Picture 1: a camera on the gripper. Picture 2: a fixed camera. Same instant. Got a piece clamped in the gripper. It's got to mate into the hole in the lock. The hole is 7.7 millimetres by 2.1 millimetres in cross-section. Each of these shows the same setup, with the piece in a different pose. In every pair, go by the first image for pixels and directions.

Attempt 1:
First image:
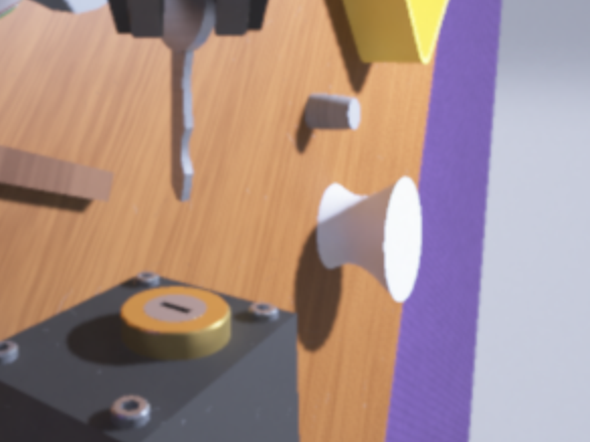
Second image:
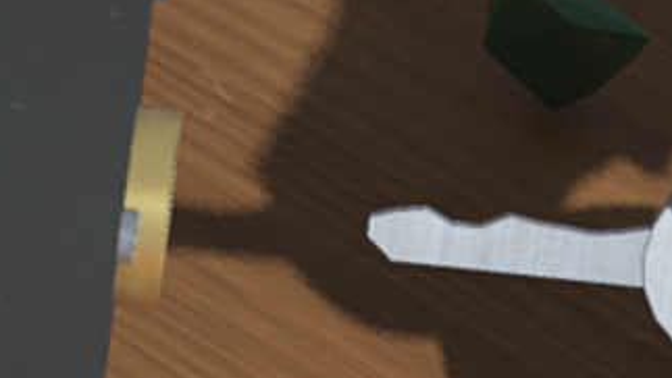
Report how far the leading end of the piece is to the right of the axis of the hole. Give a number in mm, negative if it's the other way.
2.0
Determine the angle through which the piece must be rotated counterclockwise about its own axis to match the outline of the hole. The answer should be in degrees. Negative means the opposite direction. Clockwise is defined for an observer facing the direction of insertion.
25
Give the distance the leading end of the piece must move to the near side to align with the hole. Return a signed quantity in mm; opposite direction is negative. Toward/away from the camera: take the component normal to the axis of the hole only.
-0.6
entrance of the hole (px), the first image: (175, 307)

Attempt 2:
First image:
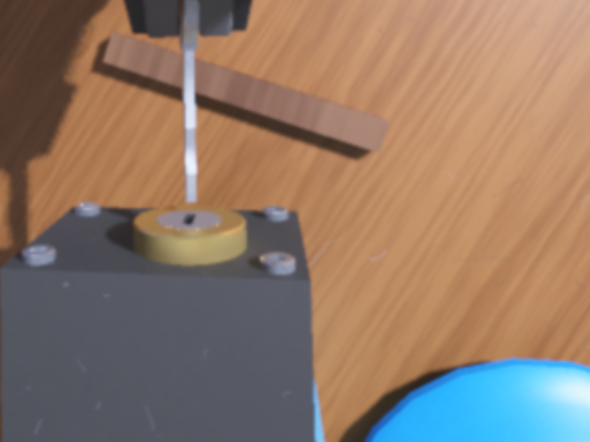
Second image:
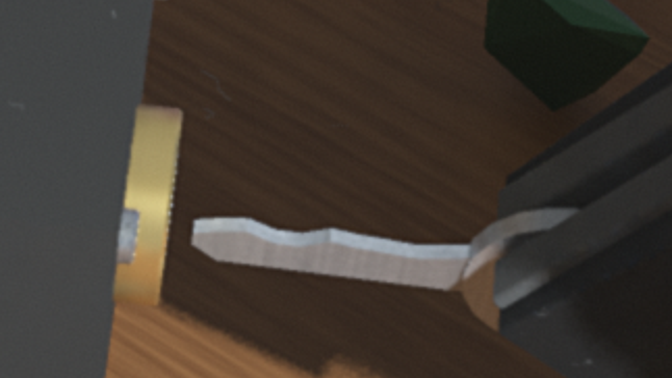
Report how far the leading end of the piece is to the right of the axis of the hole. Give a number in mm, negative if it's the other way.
0.5
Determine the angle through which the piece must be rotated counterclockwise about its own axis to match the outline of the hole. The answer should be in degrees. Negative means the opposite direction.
-11
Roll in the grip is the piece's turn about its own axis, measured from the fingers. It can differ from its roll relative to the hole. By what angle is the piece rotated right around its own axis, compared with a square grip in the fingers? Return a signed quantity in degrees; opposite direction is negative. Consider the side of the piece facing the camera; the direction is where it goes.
4
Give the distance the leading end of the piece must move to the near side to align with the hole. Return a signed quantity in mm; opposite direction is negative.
3.3
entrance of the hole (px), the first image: (189, 219)

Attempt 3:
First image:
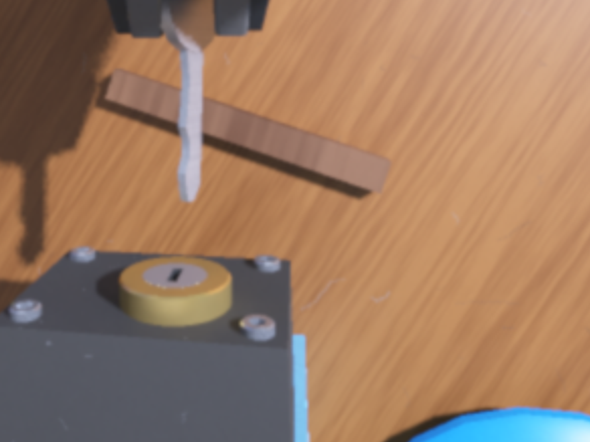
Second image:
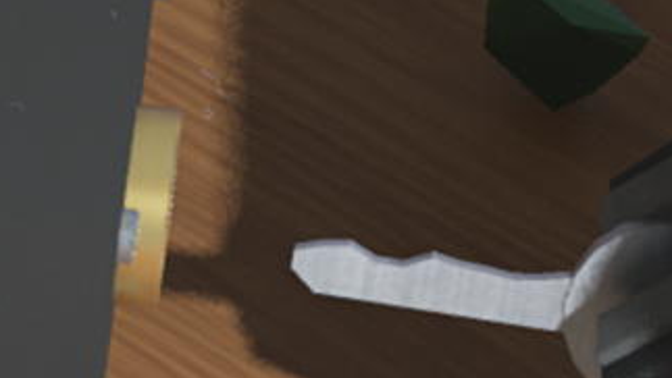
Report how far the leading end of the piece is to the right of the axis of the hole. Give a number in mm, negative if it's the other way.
3.0
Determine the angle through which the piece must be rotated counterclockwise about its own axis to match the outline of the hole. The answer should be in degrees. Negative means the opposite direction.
20
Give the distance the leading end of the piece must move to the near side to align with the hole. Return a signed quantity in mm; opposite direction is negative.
2.2
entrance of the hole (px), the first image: (174, 275)

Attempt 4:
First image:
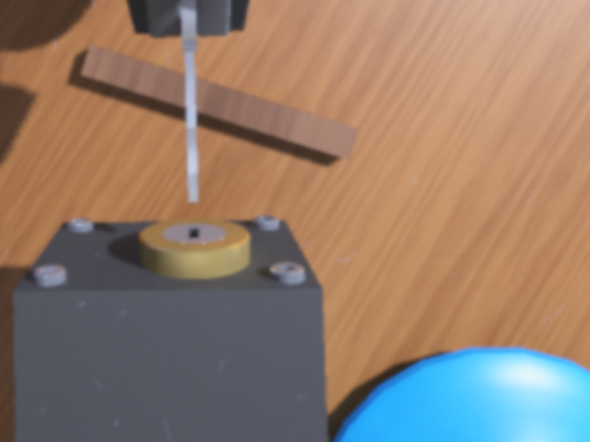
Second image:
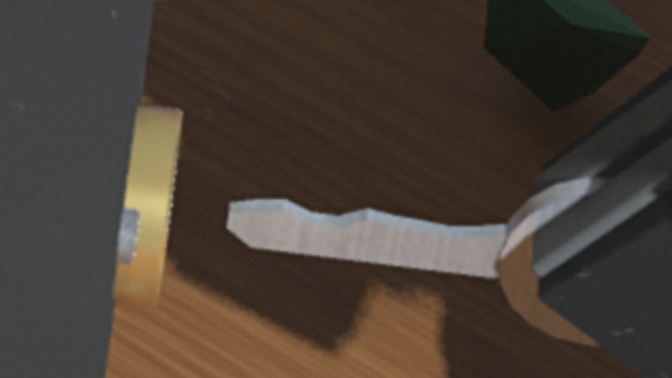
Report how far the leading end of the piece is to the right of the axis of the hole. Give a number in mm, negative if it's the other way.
0.0
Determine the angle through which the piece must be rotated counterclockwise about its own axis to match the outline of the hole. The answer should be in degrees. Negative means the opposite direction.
0
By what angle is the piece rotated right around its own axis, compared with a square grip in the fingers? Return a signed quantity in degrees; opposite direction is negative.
0
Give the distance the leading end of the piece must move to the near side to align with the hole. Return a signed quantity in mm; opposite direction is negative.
0.0
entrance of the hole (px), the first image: (194, 233)
